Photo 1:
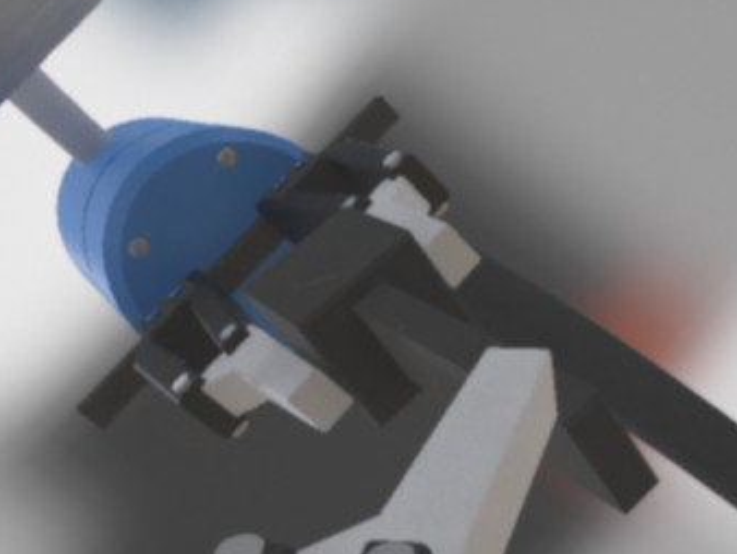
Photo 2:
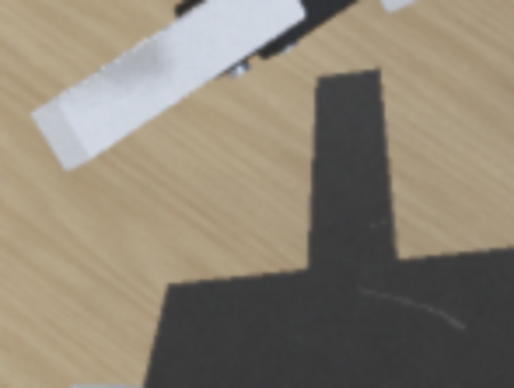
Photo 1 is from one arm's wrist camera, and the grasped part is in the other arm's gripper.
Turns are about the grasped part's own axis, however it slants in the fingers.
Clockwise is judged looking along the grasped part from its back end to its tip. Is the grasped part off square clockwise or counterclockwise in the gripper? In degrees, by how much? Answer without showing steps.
8 deg counterclockwise

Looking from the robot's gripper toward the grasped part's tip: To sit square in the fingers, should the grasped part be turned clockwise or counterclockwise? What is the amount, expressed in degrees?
8 deg clockwise

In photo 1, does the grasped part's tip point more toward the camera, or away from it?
Toward

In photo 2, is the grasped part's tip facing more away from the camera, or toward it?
Away

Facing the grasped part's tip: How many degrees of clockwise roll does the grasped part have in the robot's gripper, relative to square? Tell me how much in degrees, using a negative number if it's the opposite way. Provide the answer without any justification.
8
